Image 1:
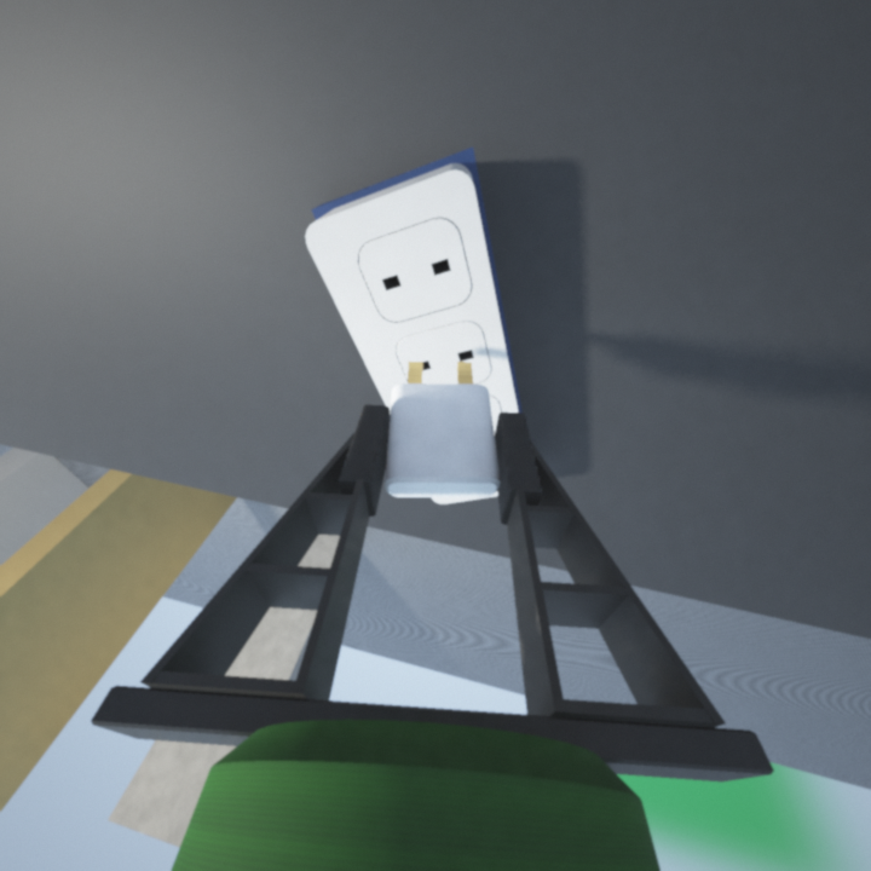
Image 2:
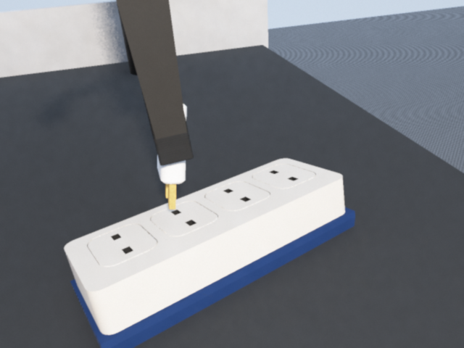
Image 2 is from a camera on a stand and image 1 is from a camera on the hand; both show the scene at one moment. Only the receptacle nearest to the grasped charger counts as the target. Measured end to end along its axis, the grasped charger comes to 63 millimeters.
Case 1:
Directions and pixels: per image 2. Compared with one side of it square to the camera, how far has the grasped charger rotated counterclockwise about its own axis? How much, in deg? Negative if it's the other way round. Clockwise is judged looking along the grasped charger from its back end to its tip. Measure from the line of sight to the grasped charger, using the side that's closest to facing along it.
5

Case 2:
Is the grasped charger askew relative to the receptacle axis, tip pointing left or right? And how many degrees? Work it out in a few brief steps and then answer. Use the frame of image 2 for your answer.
Tip at (170, 202)
20 mm back along its center line: (170, 171)
If it were straight, that would be at (163, 173)
The difference has a component of 7.5 px right
At about 1.64 px/mm, that's 7.5 / 1.64 = 4.6 mm
Its back end leans asin(4.6 / 20) = 13° that way, so its tip points left
Answer: Left, 13°

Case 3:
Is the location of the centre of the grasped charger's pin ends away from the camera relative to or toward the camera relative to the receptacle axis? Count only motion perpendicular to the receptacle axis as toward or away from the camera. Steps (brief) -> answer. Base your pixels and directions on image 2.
Image 2: tip at (170, 202), receptacle at (183, 217)
Image 1: tip at (439, 364), receptacle at (444, 361)
Let g be the gap along the axis, d the offset away from image 2's camera, and s the offset to the right in image 2
s ≈ -5.8 mm
In image 2 it looks 11.1 mm out along the axis: 0.9 g + 0.43 d + 0.01 s = 11.1
In image 1 it looks -1.8 mm across the axis (right is positive): 1.0 d - 0.01 s = -1.8
Solving: g = 13.3 mm, d = -1.9 mm
Answer: Toward

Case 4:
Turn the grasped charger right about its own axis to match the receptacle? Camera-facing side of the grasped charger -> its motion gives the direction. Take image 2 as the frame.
Yes

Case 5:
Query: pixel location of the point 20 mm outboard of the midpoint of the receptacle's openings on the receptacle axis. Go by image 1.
(442, 383)

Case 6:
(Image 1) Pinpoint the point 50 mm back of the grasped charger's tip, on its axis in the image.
(441, 458)

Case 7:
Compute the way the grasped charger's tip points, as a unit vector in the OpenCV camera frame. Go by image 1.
[-0.01, -0.82, 0.57]

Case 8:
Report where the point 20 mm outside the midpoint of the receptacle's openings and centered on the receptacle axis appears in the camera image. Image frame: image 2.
(176, 189)

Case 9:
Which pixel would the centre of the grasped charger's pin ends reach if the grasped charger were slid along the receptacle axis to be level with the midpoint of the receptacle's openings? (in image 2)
(174, 220)

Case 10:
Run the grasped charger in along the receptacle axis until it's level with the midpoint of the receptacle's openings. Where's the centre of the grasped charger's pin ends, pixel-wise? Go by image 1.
(441, 350)

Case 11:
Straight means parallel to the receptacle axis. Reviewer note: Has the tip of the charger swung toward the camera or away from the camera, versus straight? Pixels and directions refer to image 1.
The tip has swung 13° toward the camera.
